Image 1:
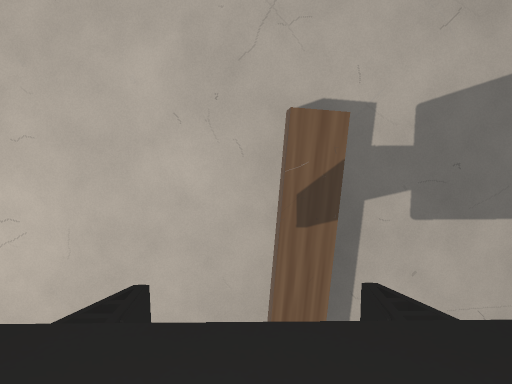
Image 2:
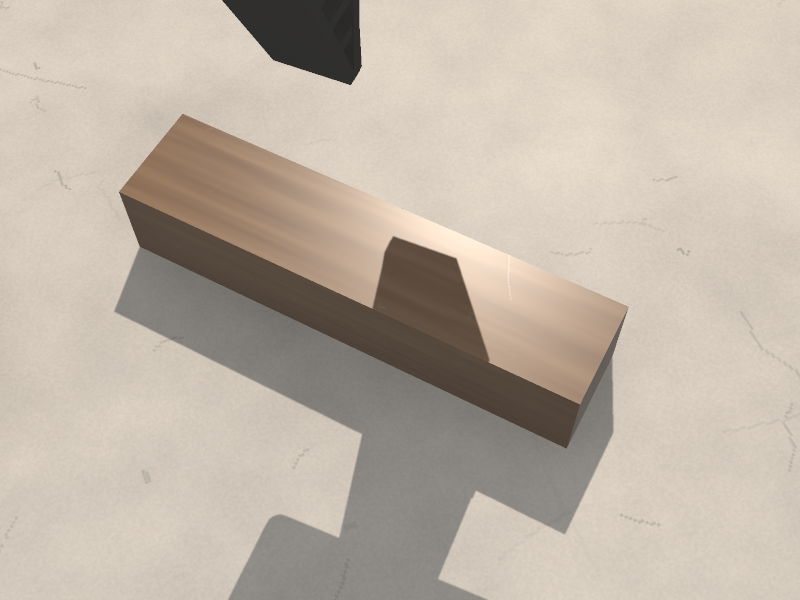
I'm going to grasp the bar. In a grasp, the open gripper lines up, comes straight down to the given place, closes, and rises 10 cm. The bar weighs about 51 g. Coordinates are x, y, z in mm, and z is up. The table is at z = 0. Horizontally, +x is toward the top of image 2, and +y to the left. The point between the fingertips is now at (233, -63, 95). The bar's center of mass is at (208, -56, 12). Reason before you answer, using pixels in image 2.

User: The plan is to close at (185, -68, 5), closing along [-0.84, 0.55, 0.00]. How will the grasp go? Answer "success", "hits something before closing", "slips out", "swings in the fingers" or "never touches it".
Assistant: Open fingertips: (340, 476) and (483, 278)
Their height above the table: 5 mm
Way in: clear.
The fingers overlap it by 20 mm from their tips.
Width at the pads: 28 mm
Once gripped, the pads press on it head-on.
Weight: about 51 g
Center of mass: (366, 274), 23 mm horizontally from the middle of where it's gripped
The pads can hold that.
Answer: success
